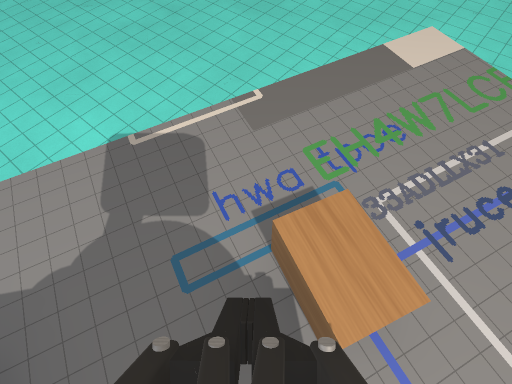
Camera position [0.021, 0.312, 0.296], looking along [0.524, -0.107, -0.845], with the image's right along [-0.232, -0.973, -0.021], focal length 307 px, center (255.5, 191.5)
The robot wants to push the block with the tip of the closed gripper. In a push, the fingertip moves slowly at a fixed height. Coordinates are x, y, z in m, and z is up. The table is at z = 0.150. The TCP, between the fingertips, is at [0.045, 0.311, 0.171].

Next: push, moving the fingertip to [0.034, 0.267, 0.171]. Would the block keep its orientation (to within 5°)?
No

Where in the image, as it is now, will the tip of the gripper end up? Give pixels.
[370, 316]

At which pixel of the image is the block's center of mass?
[337, 270]

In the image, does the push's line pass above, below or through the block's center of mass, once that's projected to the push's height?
Below it

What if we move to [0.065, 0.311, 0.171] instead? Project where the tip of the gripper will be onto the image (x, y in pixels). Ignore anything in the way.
[238, 265]
